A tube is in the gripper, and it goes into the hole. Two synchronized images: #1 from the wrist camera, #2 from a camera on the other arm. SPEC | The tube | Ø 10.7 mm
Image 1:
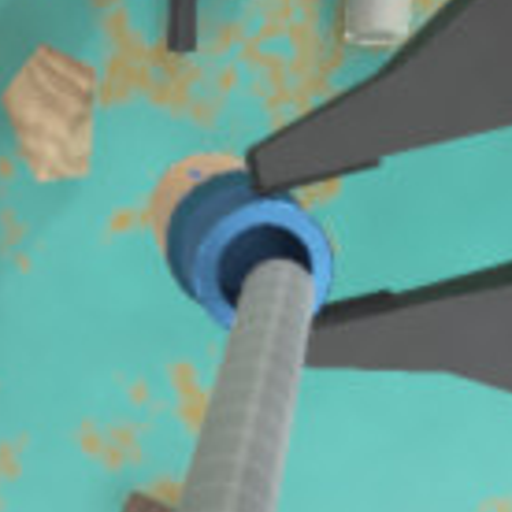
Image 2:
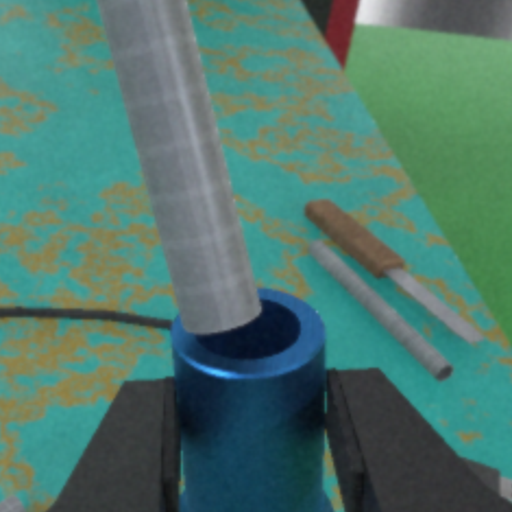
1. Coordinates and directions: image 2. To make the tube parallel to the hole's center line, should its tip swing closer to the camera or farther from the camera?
Farther
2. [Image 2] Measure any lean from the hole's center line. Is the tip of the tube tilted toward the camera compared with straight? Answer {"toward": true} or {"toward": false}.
{"toward": true}
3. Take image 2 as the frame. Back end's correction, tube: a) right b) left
a
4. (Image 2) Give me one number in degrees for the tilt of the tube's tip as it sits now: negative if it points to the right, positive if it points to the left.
-11°
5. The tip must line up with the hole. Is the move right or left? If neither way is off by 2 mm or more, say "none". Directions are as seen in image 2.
Right
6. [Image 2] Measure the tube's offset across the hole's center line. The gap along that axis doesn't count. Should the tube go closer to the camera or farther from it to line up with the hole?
Farther
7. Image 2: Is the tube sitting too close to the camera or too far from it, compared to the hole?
Too close
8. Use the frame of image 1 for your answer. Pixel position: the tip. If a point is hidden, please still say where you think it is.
(278, 293)
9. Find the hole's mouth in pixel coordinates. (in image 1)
(264, 271)
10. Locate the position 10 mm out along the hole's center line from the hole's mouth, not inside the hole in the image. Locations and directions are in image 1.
(273, 281)
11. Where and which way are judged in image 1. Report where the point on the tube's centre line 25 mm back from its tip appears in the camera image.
(261, 364)
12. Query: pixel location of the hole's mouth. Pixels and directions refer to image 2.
(246, 326)
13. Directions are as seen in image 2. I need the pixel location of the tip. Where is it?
(221, 317)
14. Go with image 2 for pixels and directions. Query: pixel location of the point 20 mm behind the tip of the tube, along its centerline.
(185, 172)
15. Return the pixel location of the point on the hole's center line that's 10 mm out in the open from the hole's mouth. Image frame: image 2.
(244, 263)
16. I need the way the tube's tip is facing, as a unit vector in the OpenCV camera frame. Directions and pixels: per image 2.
[0.25, 0.95, 0.18]
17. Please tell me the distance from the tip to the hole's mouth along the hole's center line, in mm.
2.6
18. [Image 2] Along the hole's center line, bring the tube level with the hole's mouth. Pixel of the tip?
(222, 333)
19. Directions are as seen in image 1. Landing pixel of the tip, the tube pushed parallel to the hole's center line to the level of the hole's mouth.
(276, 291)
